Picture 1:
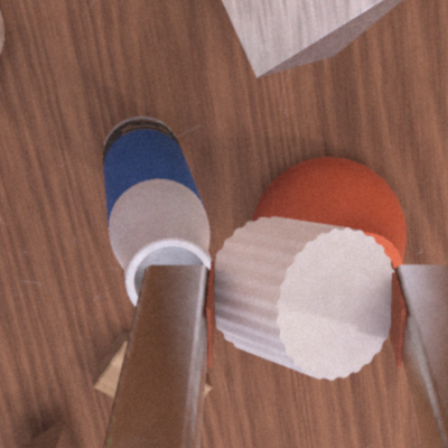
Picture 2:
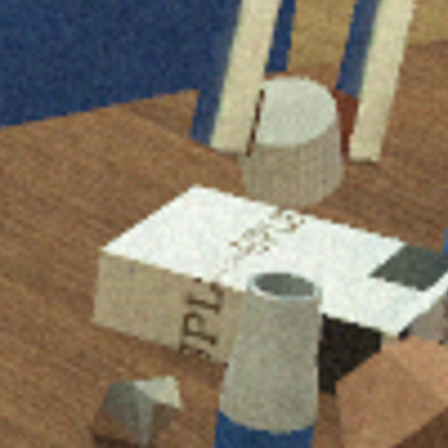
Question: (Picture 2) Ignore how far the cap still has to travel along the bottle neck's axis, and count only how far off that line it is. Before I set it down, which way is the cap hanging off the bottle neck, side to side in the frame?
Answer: Left
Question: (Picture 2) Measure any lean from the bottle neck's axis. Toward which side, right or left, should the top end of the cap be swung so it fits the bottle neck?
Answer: right
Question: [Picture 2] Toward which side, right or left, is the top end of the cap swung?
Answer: left
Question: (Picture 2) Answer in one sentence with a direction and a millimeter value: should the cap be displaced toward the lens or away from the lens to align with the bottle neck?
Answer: It should be displaced 18.0 mm away from the lens.
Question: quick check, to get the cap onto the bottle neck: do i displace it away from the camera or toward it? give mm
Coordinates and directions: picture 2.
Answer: away from the camera, 18.0 mm
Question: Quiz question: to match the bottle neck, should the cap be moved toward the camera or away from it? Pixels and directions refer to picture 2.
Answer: Away from it
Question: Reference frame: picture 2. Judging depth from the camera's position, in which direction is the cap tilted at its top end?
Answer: Toward the camera's position
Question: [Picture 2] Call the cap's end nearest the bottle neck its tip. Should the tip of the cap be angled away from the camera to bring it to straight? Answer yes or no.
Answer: no
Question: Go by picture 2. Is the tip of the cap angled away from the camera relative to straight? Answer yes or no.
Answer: yes
